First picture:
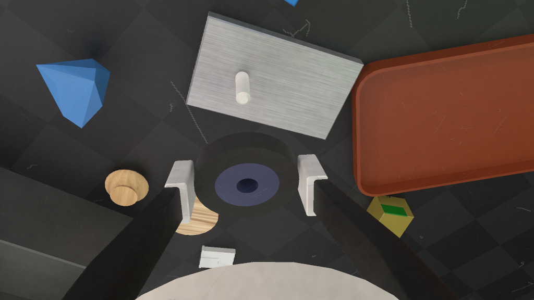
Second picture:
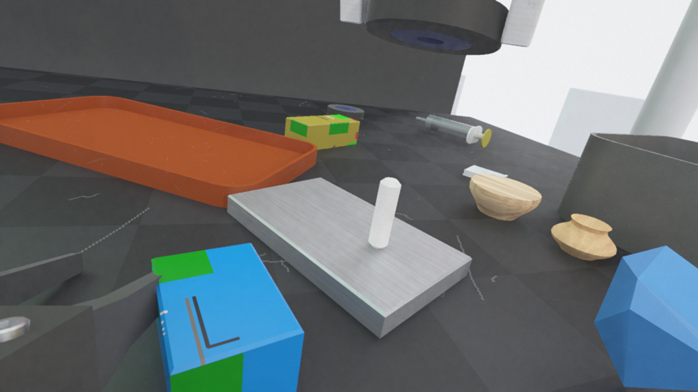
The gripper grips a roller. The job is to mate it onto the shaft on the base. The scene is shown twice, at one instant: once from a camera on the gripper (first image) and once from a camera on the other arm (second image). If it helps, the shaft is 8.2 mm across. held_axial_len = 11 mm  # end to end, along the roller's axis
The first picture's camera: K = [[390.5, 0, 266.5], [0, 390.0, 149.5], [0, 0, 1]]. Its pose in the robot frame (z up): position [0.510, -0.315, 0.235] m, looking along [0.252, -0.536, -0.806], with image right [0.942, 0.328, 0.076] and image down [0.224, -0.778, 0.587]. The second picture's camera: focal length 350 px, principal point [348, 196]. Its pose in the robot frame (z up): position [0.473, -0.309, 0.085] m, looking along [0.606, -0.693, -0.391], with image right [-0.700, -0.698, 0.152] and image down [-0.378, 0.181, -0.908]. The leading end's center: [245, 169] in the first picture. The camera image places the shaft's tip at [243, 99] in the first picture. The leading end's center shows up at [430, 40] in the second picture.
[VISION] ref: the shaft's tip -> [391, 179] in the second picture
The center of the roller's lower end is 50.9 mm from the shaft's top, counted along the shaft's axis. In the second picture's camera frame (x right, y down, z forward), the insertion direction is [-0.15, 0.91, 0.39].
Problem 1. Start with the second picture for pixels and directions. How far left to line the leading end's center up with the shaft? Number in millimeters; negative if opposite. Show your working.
Leading end at [430, 40], shaft at [391, 179]
Gap along the axis ≈ 50.9 mm
Pushed straight on, it lands at [400, 174]
Its miss has a component of 7.2 px right
Scale that way ≈ 2.52 px/mm
Offset = 7.2 / 2.52 = 2.9 mm
=> 2.9
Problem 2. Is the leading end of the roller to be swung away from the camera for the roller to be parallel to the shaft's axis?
yes
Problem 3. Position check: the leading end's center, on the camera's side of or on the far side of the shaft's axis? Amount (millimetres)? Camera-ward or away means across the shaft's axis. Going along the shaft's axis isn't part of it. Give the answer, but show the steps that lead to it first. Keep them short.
The second picture: leading end at [430, 40], shaft at [391, 179]
The first picture: leading end at [245, 169], shaft at [243, 99]
Let g be the gap along the axis, d the offset away from the second picture's camera, and s the offset to the right in the second picture
s ≈ 2.8 mm
In the second picture it looks 51.0 mm out along the axis: 0.94 g + 0.33 d = 51.0
In the first picture it looks 32.7 mm out along the axis: 0.48 g + 0.85 d + 0.21 s = 32.7
Solving: g = 51.1 mm, d = 8.9 mm
=> far side, 8.9 mm
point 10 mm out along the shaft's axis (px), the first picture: [243, 108]
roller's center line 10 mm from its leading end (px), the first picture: [247, 184]
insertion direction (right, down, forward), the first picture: [-0.08, -0.59, 0.81]
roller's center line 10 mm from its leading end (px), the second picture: [437, 10]
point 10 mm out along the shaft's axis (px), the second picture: [396, 155]
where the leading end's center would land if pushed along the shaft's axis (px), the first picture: [243, 114]
